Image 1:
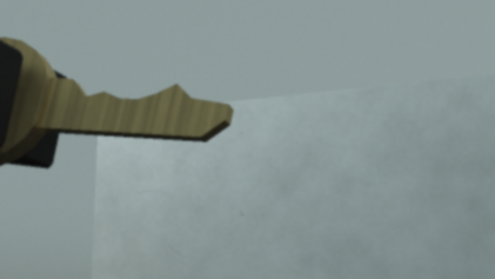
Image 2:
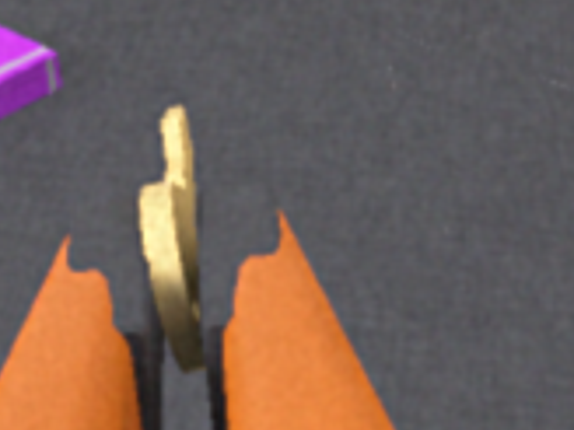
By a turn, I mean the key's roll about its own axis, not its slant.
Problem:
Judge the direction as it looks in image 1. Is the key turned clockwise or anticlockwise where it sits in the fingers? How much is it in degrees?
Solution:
clockwise, 8.6 degrees
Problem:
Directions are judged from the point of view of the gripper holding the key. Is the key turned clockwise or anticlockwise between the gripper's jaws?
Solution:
anticlockwise
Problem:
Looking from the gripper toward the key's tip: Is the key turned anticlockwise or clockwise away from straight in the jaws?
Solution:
anticlockwise
